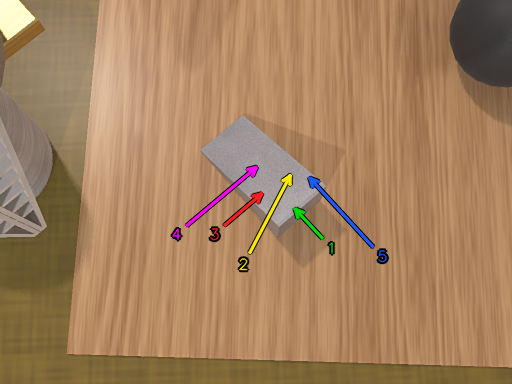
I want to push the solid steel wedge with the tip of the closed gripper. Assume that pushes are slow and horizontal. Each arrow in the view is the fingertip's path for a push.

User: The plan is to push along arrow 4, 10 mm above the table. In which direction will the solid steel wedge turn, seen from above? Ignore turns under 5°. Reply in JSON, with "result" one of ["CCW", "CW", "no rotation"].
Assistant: {"result": "CW"}
